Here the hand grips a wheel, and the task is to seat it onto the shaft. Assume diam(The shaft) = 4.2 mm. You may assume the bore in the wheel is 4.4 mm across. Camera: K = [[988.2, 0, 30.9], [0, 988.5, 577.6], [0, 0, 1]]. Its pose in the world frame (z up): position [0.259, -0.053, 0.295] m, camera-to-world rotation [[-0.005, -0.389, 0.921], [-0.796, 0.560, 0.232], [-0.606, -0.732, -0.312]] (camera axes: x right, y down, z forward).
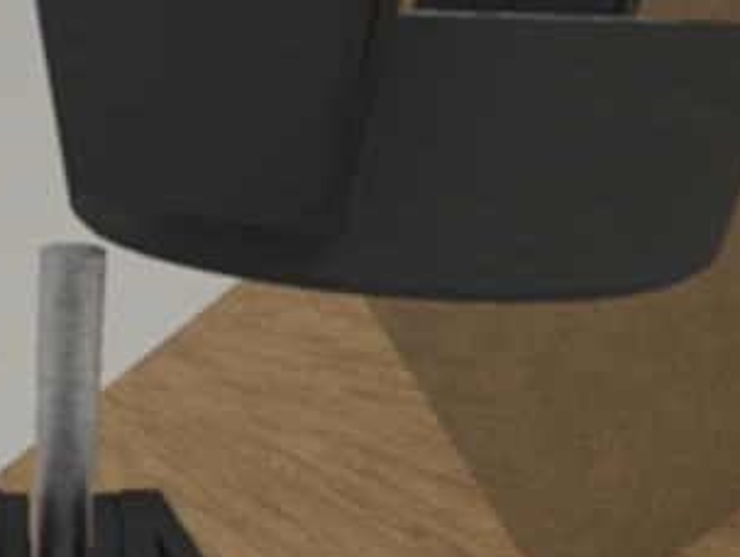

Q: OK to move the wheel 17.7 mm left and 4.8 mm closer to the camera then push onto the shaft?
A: Yes. It's already straight, so go ahead.

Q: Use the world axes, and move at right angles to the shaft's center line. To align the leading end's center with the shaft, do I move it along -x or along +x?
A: -x

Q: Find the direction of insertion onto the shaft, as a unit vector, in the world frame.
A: [0.15, 0.61, -0.78]

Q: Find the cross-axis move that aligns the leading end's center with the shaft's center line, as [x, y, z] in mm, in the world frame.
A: [-1.4, 14.5, 11.1]
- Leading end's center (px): (366, 226)
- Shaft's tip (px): (73, 250)
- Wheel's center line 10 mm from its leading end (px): (401, 43)
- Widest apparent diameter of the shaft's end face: 68 px
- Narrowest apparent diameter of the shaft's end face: 16 px
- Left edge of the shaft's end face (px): (39, 248)
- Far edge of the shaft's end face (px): (77, 242)
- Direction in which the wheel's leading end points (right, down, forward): [-0.02, 0.86, 0.51]
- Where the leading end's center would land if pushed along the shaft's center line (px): (362, 249)
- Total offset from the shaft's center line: 18.4 mm
